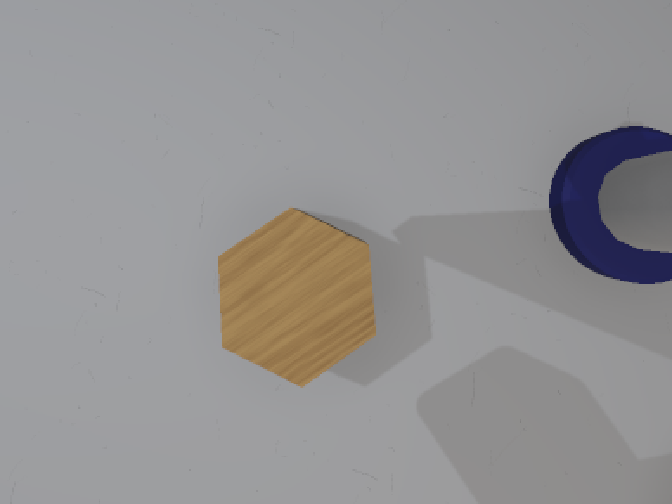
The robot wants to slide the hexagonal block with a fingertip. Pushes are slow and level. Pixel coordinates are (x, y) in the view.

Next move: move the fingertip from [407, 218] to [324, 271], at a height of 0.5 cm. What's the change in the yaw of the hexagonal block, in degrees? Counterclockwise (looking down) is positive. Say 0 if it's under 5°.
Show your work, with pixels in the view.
In the view, it goes mostly left.
The center of mass is at [300, 289]. Projected to the push's height, it's at [302, 285].
The push's line passes through the center of mass.
Pushing left, through the center of mass, slides it with almost no turn.
Answer: 0
